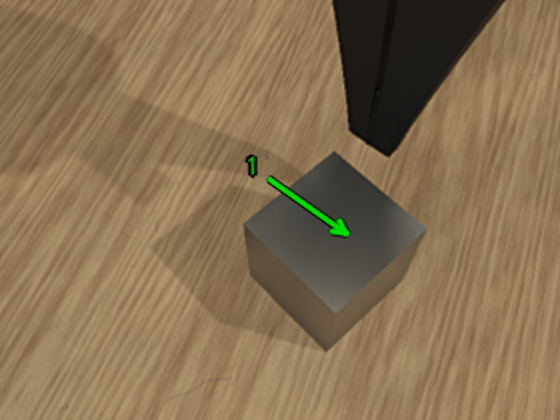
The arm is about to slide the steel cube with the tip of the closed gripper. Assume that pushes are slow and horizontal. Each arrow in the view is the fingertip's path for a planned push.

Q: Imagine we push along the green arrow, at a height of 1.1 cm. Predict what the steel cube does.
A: It slides, and turns clockwise by about 40° (seen from above).

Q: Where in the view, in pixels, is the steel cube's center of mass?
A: (330, 254)

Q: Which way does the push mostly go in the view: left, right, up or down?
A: right

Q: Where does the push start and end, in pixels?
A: From (269, 179) to (346, 233)
